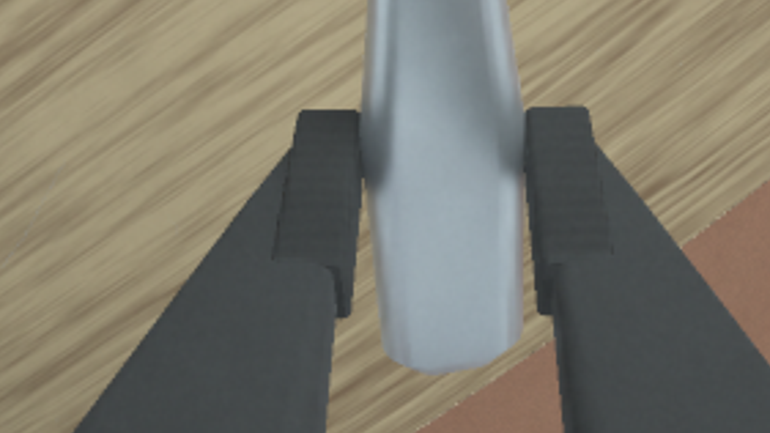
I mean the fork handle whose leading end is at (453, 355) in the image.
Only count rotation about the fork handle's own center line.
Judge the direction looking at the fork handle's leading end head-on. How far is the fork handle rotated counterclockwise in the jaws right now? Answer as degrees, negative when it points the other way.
-12
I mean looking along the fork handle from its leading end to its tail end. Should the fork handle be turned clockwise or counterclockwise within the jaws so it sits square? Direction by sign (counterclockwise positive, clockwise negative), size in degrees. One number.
12
